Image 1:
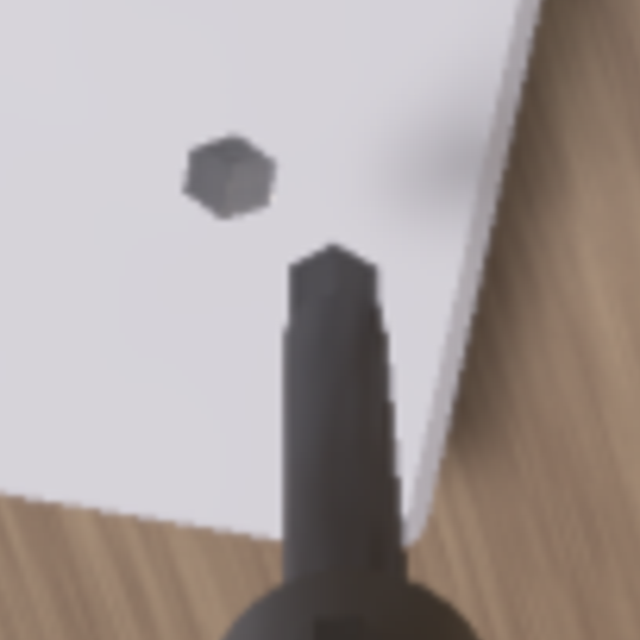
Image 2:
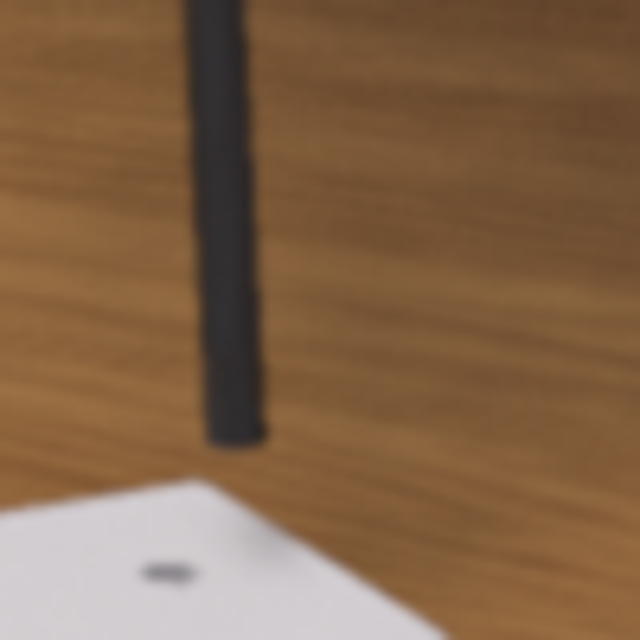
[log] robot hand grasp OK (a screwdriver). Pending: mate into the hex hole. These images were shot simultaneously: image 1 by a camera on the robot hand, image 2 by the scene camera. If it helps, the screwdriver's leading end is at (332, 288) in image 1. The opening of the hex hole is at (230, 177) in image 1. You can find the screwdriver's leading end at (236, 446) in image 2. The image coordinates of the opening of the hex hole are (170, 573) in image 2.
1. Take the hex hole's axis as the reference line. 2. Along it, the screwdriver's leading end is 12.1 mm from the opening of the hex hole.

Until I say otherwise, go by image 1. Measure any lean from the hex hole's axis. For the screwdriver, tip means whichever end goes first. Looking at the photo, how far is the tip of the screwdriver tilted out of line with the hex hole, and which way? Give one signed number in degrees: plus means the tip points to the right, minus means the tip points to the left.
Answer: -2°

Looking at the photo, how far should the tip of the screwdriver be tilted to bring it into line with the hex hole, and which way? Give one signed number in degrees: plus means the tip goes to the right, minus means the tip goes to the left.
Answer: 2°

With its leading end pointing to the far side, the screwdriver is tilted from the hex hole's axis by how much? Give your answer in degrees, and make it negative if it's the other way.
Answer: 12

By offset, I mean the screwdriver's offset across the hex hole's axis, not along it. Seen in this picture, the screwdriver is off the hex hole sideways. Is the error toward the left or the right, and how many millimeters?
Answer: Toward the right, 7.2 mm

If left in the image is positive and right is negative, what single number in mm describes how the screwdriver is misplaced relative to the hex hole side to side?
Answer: -7.2 mm

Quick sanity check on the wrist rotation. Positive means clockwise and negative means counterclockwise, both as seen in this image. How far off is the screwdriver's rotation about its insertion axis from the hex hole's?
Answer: -8°
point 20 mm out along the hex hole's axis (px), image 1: (208, 338)
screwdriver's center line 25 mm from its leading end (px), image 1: (339, 436)
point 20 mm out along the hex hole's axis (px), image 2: (177, 381)
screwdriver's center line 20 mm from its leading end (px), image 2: (226, 244)
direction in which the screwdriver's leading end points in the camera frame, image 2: [0.05, 0.99, 0.13]
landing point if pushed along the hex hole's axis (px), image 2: (231, 561)
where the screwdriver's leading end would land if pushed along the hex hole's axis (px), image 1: (340, 192)

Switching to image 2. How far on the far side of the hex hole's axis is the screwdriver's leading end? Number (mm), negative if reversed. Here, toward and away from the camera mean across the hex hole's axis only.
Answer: 3.9

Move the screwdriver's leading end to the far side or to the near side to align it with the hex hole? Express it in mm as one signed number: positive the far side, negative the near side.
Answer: -3.9
